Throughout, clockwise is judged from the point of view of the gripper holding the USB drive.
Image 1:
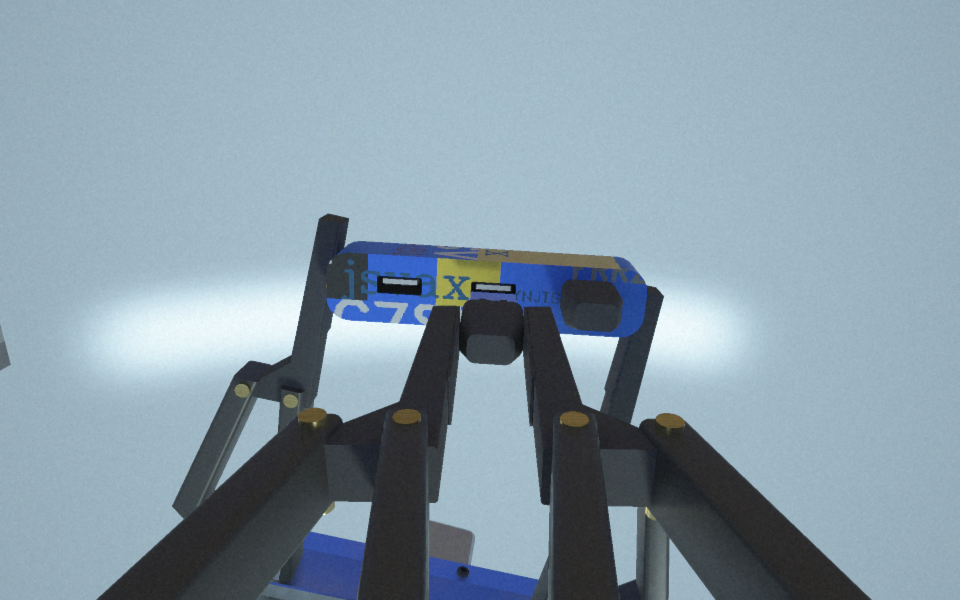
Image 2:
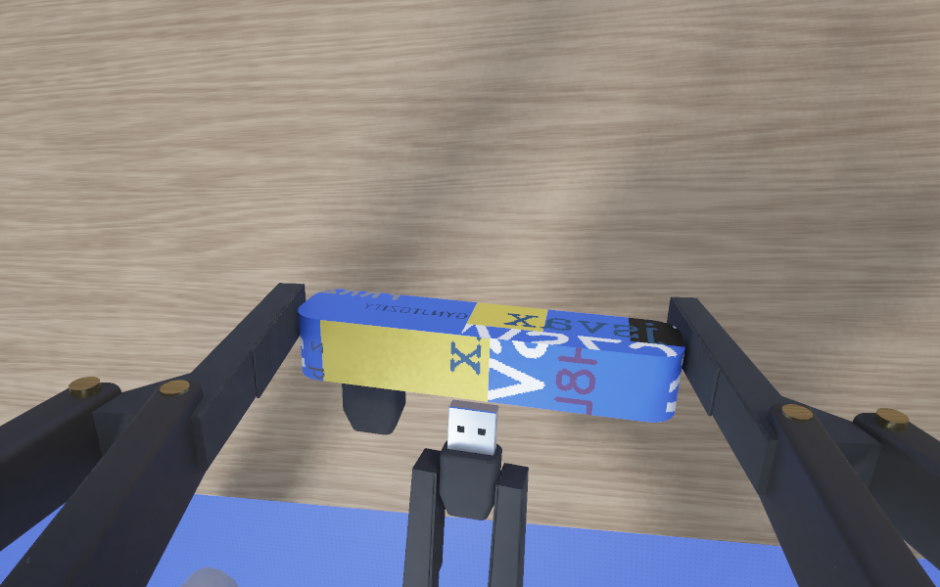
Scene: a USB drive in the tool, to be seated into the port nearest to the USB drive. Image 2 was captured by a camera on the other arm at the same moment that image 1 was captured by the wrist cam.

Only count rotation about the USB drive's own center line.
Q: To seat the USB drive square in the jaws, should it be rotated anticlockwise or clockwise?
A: Anticlockwise

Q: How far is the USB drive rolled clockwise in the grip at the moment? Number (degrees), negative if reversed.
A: 3

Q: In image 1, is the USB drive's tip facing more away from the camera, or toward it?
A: Away
